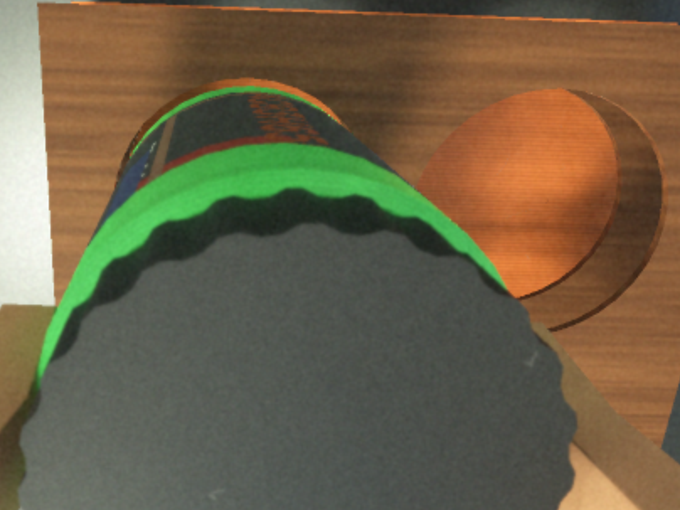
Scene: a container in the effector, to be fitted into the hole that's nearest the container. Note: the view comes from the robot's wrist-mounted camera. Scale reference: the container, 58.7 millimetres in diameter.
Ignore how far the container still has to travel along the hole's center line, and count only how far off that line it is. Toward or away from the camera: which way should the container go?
Away from the camera
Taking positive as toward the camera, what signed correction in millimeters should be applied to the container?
-3 mm
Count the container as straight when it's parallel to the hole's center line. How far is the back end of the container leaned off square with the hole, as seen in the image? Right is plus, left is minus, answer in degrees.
2.0°
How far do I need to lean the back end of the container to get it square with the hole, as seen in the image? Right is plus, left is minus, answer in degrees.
-2.0°
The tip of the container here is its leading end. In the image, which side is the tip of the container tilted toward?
Left
